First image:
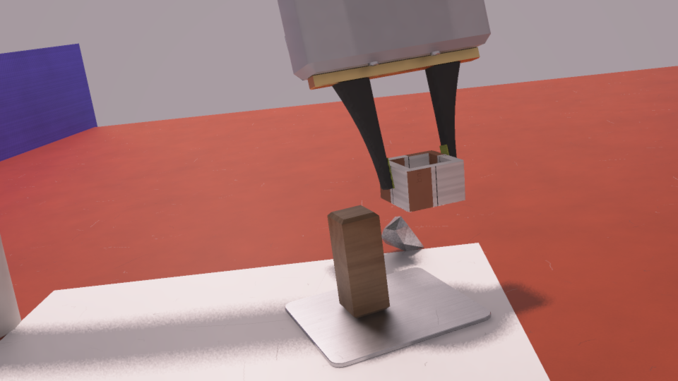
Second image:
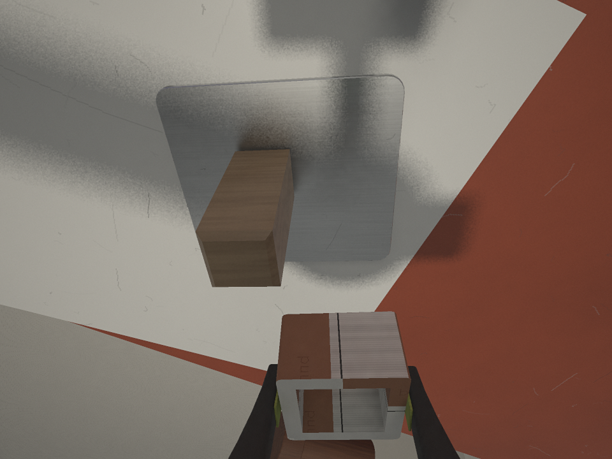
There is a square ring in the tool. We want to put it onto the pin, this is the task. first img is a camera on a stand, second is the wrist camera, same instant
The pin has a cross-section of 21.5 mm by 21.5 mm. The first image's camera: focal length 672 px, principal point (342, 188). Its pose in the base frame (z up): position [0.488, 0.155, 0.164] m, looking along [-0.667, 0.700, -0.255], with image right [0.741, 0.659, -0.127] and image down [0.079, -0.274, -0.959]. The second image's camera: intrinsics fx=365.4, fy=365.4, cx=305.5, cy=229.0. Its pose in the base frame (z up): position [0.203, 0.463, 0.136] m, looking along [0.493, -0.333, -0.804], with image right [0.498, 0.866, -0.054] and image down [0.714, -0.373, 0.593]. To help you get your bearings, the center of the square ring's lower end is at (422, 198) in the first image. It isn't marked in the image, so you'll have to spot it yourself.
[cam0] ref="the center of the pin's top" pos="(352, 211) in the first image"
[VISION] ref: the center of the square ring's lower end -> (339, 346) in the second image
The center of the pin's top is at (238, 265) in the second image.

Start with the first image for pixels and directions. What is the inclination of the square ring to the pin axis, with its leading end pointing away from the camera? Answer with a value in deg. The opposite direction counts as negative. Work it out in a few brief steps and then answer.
If it were straight, the square ring would be seen about 74° from end-on
It's seen about 74° from end-on
Its rear end leans 74 - 74 = 0°
So: 0

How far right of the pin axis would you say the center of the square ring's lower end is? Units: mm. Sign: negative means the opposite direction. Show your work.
Leading end at (422, 198), pin at (352, 211)
Gap along the axis ≈ 7.0 mm
Pushed straight on, it lands at (423, 211)
Its miss has a component of 70.7 px right
Scale that way ≈ 1.91 px/mm
Offset = 70.7 / 1.91 = 37.0 mm
So: 37.0

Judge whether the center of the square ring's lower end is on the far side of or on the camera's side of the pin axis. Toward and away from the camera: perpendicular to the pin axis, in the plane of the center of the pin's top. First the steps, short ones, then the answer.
The first image: leading end at (422, 198), pin at (352, 211)
The second image: leading end at (339, 346), pin at (238, 265)
Let g be the gap along the axis, d the offset away from the first image's camera, and s the offset to the right in the first image
s ≈ 37.0 mm
In the first image it looks 2.1 mm out along the axis: 0.96 g + 0.29 d - 0.02 s = 2.1
In the second image it looks 15.9 mm out along the axis: 0.69 g - 0.72 d + 0.02 s = 15.9
Solving: g = 7.2 mm, d = -14.1 mm
So: Camera's side

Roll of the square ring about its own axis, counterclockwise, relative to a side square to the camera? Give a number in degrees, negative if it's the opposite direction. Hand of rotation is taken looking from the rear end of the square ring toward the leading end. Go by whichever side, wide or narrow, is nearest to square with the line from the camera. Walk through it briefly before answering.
Across its leading end, its midline runs from (393, 204) to (449, 193)
Square to the camera, that would run from (390, 200) to (454, 196)
So it's rolled about 28° counterclockwise
So: 28

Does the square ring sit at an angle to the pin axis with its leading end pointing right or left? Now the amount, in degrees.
Left, 2°
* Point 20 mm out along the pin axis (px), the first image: (347, 176)
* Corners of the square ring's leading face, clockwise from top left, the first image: (379, 197), (434, 186), (466, 200), (408, 212)
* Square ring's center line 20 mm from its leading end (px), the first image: (419, 160)
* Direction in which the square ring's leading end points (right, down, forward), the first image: [0.09, 0.96, 0.26]
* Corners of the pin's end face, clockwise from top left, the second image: (201, 241), (265, 240), (272, 286), (215, 287)
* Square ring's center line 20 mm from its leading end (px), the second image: (343, 411)
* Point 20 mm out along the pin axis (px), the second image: (222, 320)
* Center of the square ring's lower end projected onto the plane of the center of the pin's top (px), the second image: (338, 328)

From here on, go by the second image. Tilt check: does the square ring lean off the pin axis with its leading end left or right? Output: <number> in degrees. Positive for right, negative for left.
-2

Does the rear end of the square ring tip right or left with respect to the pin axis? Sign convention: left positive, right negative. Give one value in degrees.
-2
